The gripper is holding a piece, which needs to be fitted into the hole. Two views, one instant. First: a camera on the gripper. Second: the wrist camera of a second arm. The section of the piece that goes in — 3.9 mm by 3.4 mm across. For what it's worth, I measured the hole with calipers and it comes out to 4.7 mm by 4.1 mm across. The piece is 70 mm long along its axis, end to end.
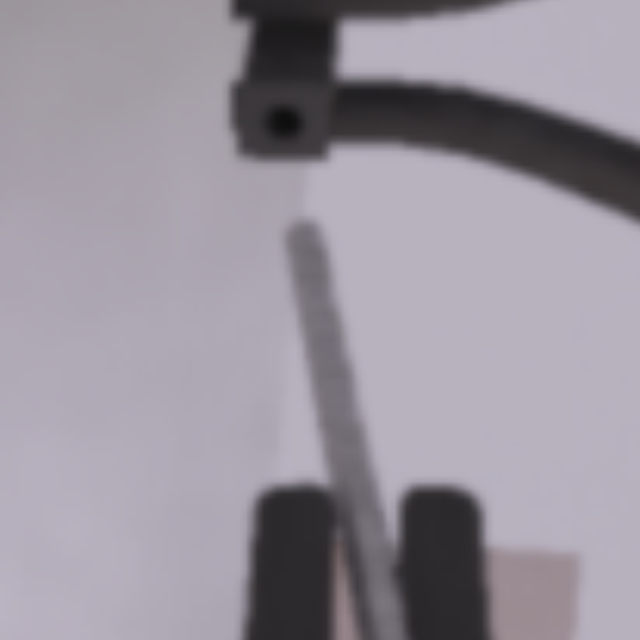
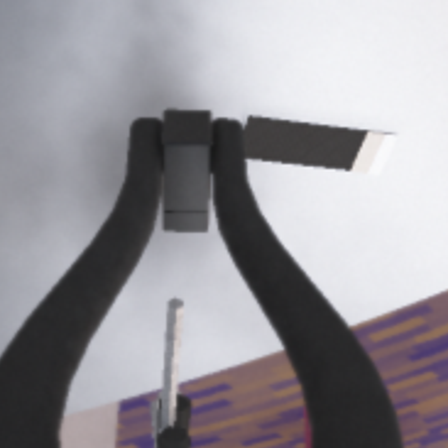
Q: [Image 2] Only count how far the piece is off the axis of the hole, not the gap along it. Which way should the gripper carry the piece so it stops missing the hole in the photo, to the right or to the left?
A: It should carry it to the right.

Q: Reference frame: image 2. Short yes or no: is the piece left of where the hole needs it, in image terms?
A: Yes

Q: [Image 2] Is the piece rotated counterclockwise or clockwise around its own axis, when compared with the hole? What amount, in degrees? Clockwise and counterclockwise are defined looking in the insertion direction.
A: Hard to tell from this view: probably between 27° clockwise and 12° counterclockwise. I'd look again from closer, or from another side.

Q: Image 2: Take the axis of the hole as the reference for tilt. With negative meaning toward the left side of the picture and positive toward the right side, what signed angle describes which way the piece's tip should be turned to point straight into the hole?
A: -3°

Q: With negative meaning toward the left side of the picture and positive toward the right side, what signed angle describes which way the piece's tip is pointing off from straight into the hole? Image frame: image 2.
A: +3°

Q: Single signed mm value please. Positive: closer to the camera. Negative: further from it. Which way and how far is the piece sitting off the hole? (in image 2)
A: 3.7

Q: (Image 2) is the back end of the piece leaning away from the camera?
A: no

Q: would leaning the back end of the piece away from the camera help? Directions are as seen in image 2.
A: yes

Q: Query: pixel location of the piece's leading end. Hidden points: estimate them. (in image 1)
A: (304,235)

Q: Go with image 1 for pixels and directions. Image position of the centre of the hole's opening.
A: (283,123)

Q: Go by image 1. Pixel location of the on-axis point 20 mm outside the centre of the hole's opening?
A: (269,220)

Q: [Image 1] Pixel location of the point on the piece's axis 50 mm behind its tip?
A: (368,559)

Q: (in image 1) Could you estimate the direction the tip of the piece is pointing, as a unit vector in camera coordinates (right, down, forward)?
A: [-0.13, -0.48, 0.87]

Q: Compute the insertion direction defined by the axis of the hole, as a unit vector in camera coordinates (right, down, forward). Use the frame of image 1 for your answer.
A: [0.02, -0.52, 0.85]

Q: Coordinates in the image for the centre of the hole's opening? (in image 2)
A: (185,213)

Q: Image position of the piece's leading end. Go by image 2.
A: (175,303)

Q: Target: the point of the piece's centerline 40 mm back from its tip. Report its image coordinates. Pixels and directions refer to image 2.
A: (168,411)

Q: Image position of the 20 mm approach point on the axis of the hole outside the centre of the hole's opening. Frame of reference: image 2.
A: (184,274)

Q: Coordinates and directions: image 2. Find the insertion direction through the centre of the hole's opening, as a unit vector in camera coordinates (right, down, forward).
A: [0.01, -0.80, -0.60]

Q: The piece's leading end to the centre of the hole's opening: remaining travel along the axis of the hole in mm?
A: 25.7 mm

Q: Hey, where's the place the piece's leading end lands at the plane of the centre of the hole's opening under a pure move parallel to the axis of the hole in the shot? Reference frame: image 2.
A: (176,227)

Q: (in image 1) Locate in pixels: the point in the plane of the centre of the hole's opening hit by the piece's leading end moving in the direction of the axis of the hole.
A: (319,108)
